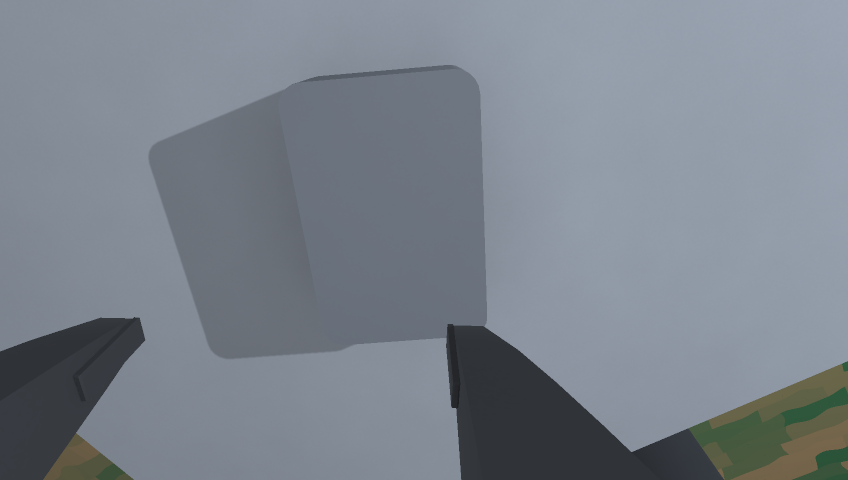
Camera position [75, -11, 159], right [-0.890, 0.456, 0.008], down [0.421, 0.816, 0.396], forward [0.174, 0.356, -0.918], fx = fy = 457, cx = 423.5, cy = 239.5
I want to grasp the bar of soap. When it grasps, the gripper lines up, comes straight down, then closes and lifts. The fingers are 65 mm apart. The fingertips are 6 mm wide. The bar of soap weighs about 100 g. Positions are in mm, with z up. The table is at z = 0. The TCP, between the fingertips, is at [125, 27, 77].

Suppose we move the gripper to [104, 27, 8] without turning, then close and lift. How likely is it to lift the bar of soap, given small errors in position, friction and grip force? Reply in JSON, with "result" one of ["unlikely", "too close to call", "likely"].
{"result": "likely"}

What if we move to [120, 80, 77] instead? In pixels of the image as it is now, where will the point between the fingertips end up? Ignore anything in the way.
[429, 479]
